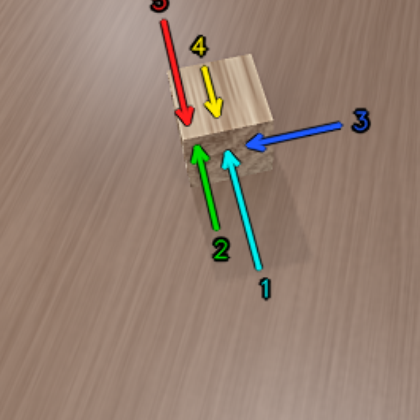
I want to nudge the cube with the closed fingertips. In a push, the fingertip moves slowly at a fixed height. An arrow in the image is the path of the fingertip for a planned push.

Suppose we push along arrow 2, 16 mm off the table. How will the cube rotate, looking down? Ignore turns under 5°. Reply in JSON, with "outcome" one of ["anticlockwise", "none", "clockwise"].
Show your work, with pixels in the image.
The push goes from (216, 228) to (197, 147).
In the image, it goes mostly up.
The center of mass is at (220, 121).
The push's line passes left of the center of mass.
Pushing up, left of the center of mass, turns it clockwise.
Answer: {"outcome": "clockwise"}
